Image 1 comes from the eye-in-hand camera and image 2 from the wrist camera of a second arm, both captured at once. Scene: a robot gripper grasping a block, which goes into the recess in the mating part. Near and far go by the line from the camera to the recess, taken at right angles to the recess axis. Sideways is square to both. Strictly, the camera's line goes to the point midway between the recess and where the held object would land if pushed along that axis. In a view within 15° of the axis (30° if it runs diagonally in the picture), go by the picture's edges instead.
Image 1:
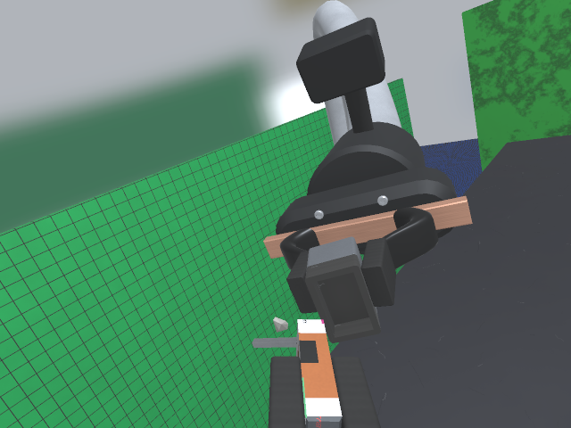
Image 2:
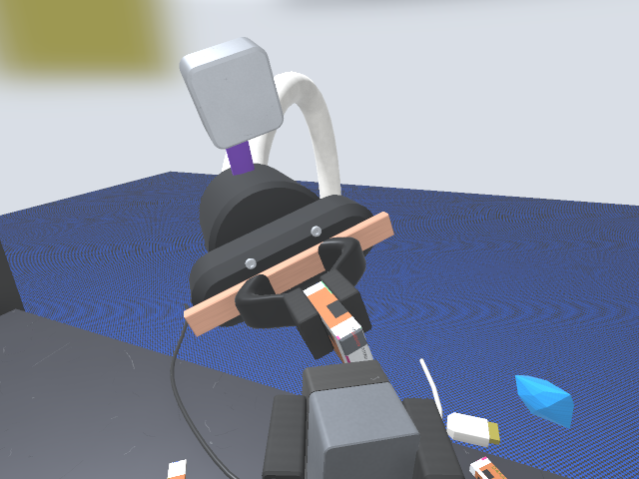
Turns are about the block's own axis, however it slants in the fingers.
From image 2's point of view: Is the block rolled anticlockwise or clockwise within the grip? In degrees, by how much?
0 degrees
